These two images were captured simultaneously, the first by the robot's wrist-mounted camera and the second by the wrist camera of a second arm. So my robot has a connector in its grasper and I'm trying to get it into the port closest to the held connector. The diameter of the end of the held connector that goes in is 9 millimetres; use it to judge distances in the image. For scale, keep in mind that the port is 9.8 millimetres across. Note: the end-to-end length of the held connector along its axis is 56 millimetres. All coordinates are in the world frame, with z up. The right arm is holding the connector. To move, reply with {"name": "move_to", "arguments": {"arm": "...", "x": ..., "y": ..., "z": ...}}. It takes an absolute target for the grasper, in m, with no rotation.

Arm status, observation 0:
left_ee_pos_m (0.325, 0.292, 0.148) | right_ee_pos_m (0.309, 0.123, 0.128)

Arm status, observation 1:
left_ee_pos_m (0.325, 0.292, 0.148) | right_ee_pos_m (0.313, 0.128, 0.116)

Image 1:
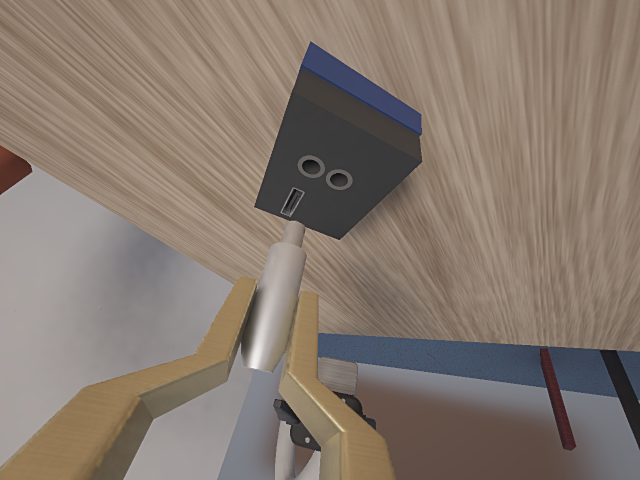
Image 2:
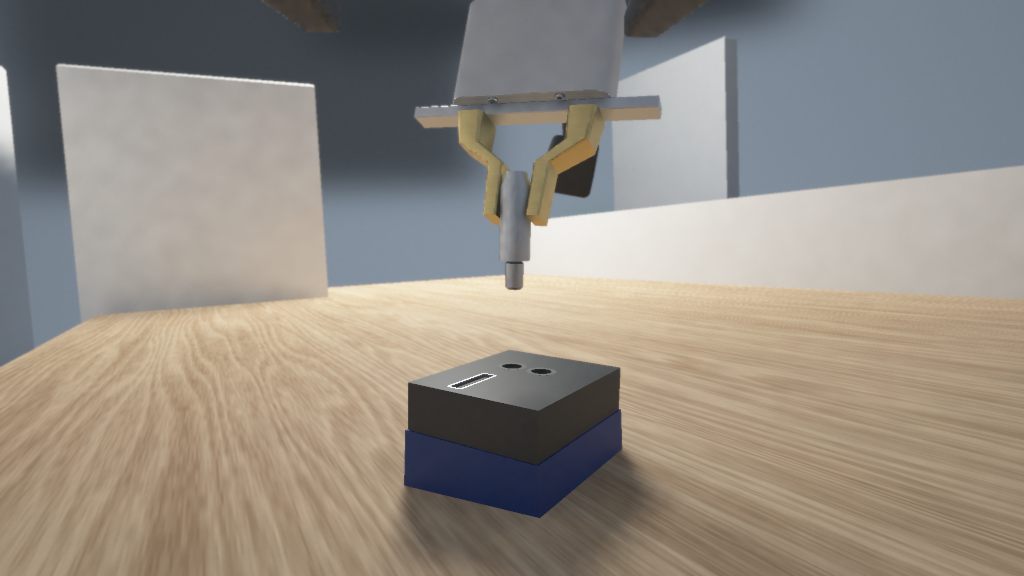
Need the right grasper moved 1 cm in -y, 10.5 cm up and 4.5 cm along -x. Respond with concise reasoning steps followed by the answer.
Now at (0.313, 0.128, 0.116)
Move by (-0.045, -0.010, 0.105)
x: 0.313 - 0.045 = 0.268
y: 0.128 - 0.010 = 0.118
z: 0.116 + 0.105 = 0.221
So: {"name": "move_to", "arguments": {"arm": "right", "x": 0.268, "y": 0.118, "z": 0.221}}
